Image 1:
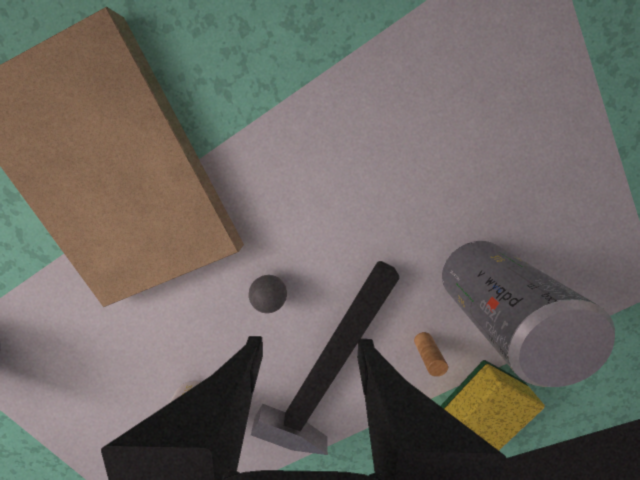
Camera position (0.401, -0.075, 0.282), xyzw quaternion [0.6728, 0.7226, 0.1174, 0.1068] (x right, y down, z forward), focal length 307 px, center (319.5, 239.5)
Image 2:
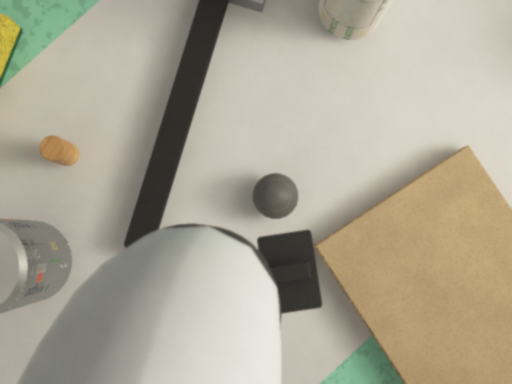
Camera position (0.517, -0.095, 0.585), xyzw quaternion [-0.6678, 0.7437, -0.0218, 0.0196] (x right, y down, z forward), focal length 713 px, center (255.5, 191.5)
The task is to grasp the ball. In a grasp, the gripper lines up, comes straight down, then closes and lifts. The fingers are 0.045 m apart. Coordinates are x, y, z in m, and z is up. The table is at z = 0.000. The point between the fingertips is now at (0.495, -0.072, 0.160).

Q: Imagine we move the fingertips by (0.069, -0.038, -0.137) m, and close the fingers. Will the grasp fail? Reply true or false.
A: true

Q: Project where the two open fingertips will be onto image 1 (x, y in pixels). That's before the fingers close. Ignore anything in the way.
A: (247, 313) and (293, 314)

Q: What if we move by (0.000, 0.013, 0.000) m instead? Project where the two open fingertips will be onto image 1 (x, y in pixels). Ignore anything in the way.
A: (290, 347) and (384, 350)

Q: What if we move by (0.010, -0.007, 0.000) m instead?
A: (248, 362) and (341, 364)
